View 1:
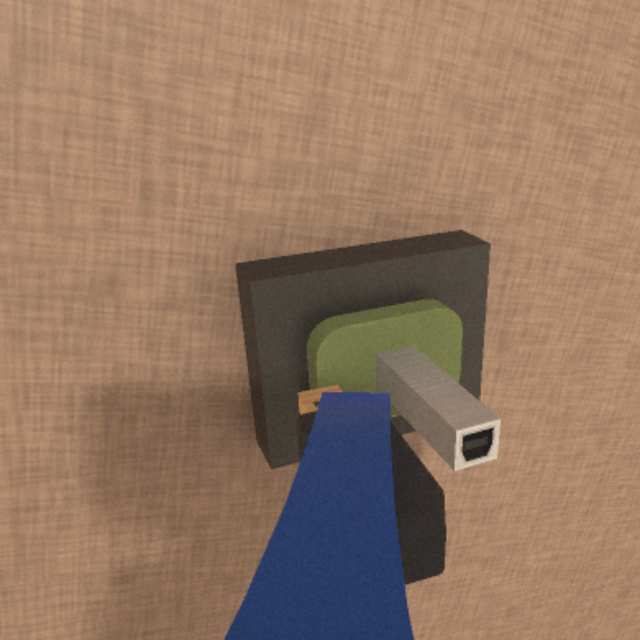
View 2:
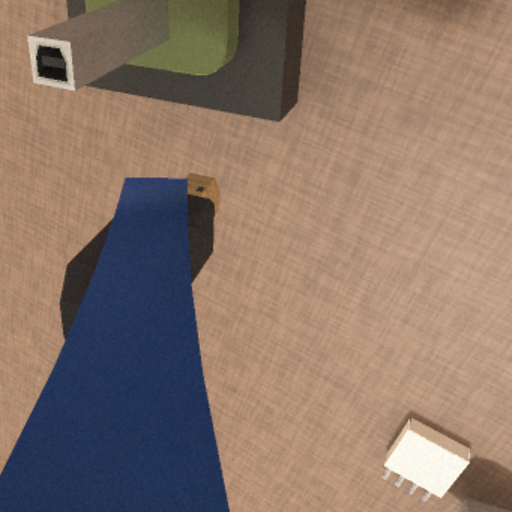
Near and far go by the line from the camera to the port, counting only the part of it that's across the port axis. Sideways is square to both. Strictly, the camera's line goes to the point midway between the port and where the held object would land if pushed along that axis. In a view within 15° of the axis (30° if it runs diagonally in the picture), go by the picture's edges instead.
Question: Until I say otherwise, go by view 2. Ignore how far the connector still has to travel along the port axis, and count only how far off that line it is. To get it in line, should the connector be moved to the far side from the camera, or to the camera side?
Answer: To the far side from the camera, 16 mm.

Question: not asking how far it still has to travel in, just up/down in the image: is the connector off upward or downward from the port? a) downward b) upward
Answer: a

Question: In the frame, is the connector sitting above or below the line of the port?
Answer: Below

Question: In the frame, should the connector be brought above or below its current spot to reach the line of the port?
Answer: Above
